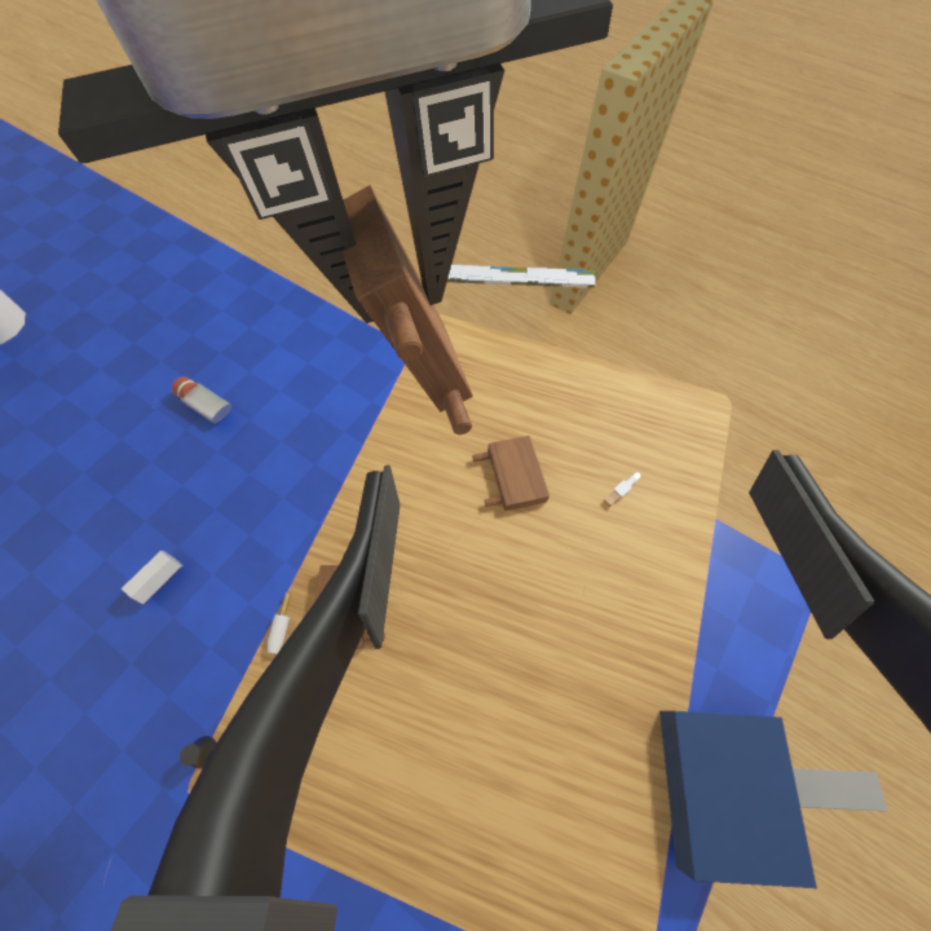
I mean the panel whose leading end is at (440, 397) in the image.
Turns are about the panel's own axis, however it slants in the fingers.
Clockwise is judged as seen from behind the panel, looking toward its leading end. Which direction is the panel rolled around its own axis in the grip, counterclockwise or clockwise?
clockwise

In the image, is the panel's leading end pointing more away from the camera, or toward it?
toward
